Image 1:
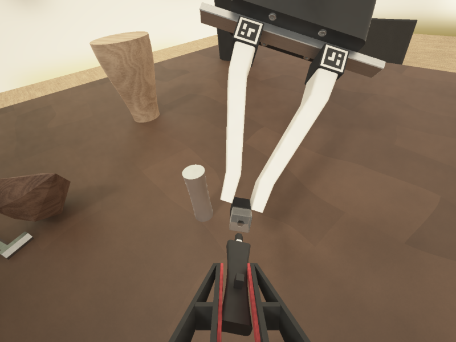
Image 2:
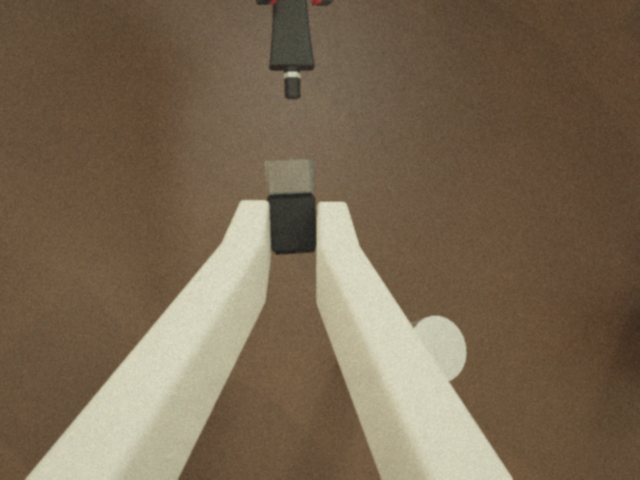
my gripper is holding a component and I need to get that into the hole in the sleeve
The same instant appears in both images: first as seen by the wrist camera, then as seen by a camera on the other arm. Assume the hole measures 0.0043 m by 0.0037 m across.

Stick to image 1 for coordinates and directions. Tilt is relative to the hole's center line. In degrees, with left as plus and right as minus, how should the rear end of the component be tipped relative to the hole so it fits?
-2.9°
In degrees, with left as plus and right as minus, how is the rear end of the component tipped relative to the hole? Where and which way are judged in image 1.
+2.9°
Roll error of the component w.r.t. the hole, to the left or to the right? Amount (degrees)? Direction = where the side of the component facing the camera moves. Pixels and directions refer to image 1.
Can't tell exactly from this view: probably between 12.0 deg left and 26.0 deg right. I'd look again from closer, or from another side.
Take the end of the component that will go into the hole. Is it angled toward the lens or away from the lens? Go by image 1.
Toward the lens
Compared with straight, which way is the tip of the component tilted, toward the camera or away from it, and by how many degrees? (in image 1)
Toward the camera, 5.3°
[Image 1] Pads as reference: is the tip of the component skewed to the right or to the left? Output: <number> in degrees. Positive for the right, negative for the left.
4.1
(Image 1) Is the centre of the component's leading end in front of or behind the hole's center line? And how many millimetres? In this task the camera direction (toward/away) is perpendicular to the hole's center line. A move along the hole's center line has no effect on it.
2.3 mm in front
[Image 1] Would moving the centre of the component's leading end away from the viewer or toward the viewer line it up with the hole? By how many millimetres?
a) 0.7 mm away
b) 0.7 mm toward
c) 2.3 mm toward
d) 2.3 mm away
d
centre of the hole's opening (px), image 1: (240, 223)
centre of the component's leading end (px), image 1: (238, 235)
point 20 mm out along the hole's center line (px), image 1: (241, 245)
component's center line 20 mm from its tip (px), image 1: (237, 266)
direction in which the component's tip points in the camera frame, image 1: [0.07, -0.41, 0.91]
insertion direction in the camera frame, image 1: [0.03, -0.32, 0.95]
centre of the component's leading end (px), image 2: (292, 97)
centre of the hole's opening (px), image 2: (288, 159)
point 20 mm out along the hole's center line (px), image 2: (284, 79)
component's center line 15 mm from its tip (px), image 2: (290, 37)
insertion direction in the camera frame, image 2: [0.04, 0.99, 0.14]
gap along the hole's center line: 15.1 mm
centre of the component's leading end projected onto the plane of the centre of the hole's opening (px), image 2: (295, 158)
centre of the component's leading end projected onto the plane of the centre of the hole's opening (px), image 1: (238, 220)
